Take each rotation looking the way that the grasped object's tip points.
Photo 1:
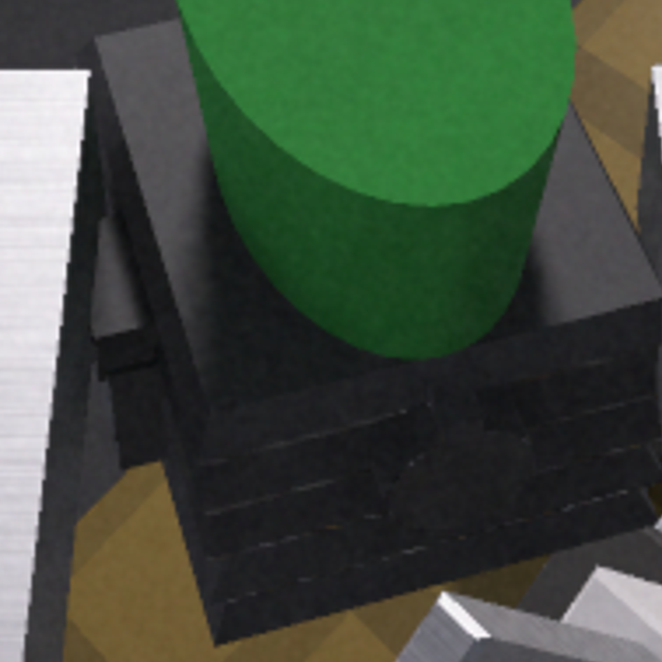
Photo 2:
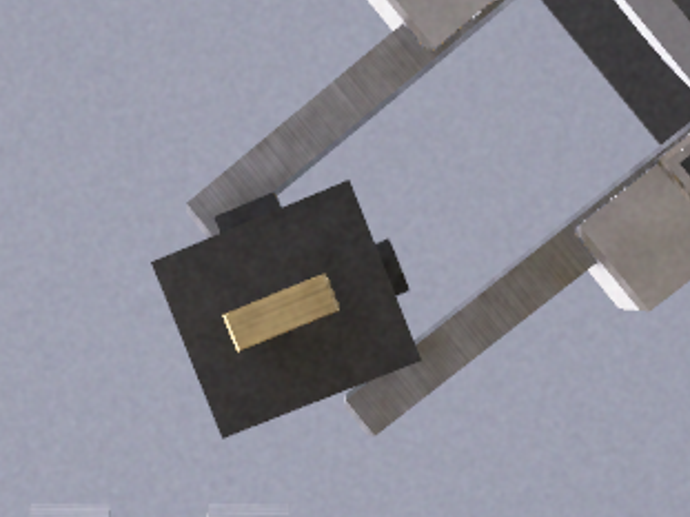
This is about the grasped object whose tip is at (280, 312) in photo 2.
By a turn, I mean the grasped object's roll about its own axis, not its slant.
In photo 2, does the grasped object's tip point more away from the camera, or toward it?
toward

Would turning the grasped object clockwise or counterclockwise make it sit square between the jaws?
clockwise

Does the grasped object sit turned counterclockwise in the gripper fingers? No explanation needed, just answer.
yes
